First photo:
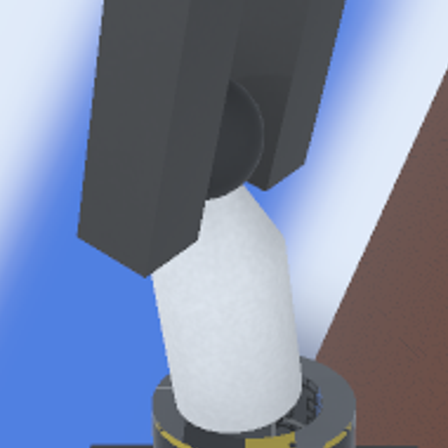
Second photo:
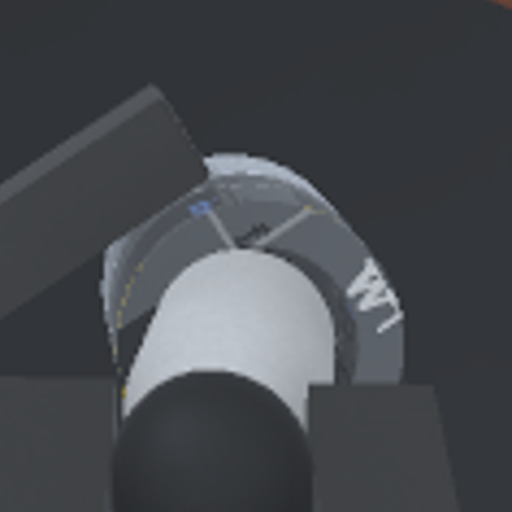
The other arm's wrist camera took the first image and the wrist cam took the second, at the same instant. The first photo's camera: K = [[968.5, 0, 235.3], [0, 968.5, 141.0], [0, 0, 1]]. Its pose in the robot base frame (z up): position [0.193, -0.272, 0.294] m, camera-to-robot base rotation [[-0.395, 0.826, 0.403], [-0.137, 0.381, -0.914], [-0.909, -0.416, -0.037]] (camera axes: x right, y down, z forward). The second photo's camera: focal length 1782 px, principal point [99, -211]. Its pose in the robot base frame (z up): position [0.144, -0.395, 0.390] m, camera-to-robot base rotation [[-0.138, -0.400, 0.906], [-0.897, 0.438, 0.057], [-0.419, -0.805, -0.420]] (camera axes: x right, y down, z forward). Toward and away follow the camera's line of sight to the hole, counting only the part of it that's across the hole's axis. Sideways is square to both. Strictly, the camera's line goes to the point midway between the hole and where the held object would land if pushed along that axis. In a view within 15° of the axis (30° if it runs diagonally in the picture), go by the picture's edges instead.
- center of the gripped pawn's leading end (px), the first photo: [239, 391]
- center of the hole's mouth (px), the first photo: [253, 398]
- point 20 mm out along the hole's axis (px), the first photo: [253, 258]
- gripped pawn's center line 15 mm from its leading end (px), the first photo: [224, 295]
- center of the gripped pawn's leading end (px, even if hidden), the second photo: [243, 340]
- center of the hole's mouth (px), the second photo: [260, 347]
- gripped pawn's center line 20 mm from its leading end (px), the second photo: [228, 407]
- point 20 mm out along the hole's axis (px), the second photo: [295, 417]
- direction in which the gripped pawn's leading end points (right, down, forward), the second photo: [0.14, 0.04, 0.99]
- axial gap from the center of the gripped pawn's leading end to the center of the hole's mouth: 1.7 mm
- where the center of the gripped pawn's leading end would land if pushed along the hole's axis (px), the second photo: [241, 335]
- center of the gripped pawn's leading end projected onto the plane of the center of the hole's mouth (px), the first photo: [239, 402]
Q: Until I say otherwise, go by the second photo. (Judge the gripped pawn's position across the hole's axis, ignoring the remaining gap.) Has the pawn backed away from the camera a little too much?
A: No
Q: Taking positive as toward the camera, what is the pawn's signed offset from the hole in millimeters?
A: +1.8 mm
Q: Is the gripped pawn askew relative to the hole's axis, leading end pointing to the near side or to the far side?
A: far side
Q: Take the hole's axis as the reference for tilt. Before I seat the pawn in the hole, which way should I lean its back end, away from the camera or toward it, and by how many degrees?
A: Away from the camera, by 6 degrees.
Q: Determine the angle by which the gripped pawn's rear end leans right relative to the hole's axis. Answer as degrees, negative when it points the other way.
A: -10
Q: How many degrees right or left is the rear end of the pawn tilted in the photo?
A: 10° left.
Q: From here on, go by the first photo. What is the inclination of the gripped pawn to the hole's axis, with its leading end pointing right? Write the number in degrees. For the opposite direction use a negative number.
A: 7
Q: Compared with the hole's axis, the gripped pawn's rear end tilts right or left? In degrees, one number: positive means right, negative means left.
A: -7
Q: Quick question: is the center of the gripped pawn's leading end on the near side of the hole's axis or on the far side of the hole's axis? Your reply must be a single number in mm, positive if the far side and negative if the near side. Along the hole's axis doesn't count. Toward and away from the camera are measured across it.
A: -0.9
